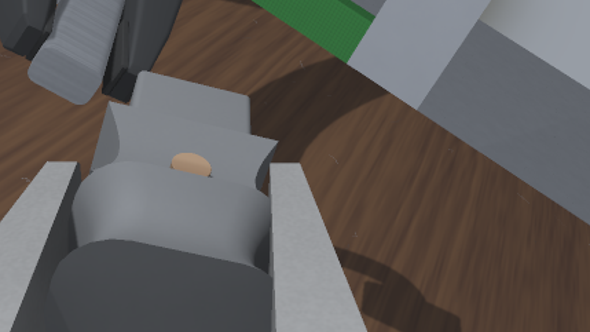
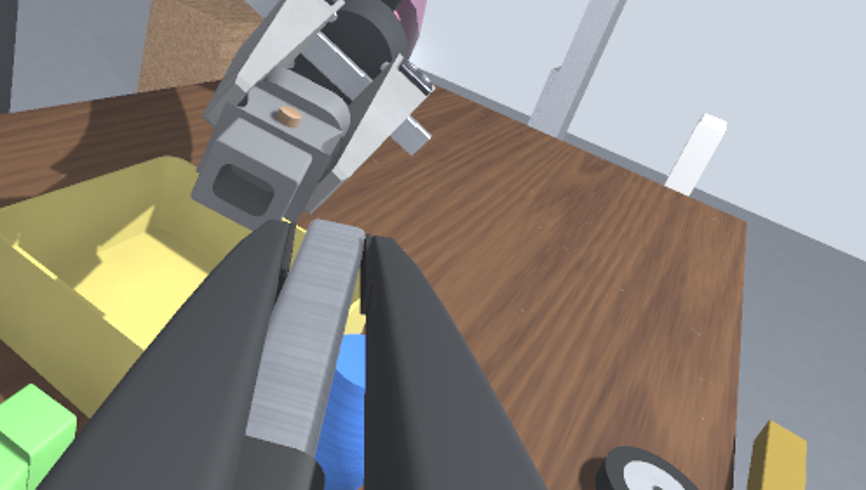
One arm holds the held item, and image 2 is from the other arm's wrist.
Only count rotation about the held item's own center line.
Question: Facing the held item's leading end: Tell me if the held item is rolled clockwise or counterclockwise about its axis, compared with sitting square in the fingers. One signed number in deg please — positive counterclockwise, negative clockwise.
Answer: 16
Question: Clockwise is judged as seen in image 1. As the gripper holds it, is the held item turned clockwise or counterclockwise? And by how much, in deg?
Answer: 16° clockwise
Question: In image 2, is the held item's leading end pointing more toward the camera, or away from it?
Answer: Toward
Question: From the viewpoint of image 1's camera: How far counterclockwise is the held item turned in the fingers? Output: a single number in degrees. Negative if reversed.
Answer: -16
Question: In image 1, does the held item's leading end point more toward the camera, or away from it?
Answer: Away
